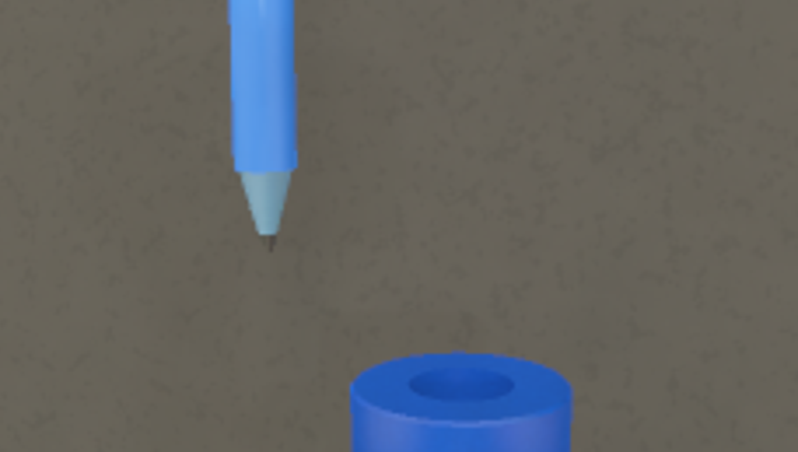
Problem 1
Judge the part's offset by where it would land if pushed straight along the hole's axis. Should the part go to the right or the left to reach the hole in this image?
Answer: The right
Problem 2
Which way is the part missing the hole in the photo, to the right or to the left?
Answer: It's missing it to the left.
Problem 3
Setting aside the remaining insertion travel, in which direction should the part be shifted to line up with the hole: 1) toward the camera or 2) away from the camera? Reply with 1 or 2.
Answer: 1
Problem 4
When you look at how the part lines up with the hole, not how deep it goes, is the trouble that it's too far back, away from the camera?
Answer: Yes
